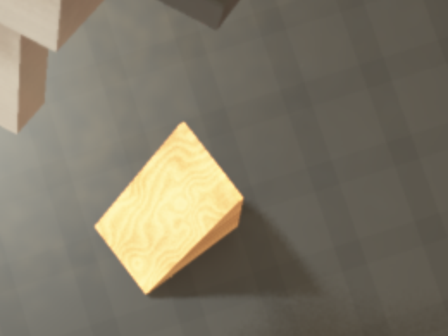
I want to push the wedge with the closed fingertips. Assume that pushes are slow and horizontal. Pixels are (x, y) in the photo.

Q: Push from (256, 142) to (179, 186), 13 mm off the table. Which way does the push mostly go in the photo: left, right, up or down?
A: left

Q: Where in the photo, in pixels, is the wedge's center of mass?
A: (178, 207)

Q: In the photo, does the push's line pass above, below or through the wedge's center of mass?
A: Above it

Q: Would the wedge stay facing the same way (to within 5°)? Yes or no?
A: No
